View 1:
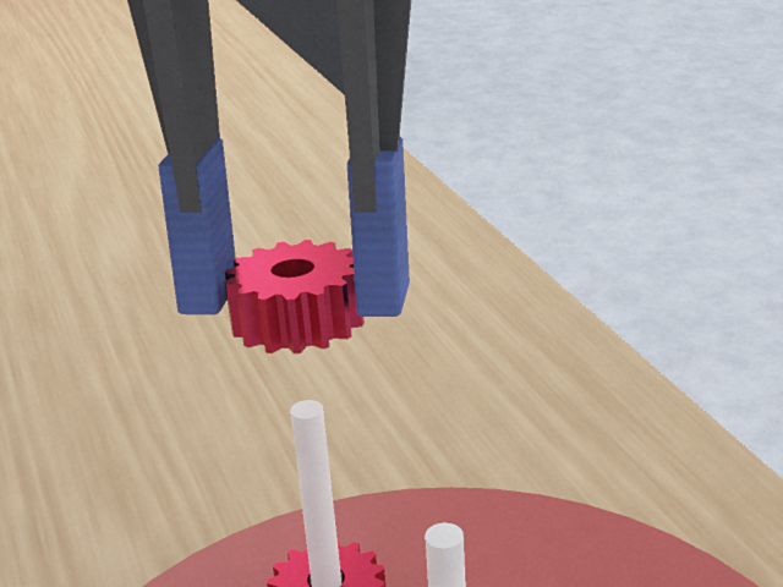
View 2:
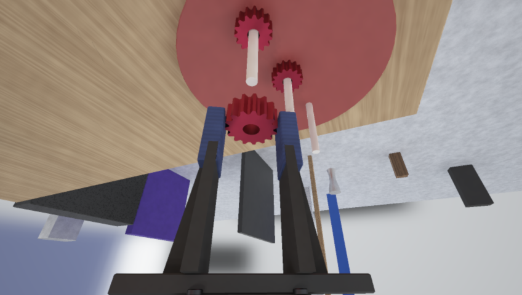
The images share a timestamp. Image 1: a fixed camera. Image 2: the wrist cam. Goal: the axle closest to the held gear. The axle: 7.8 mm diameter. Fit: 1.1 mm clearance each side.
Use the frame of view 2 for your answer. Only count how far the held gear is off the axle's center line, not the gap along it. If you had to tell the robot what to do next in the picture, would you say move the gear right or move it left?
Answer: I'd say move it left.

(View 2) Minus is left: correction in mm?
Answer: -0.8 mm

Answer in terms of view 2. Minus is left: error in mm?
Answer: 0.8 mm

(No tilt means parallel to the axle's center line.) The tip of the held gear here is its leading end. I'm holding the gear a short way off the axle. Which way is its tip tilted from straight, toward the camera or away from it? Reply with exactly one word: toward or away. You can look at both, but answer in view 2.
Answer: away

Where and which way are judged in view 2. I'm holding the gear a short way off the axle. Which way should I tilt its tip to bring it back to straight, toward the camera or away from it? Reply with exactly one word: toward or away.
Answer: toward

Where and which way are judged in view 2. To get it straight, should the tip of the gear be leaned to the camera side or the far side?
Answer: Lean it 3° to the camera side.

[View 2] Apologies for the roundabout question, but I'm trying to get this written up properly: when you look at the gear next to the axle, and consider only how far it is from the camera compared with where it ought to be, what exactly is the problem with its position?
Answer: It's too far from the camera
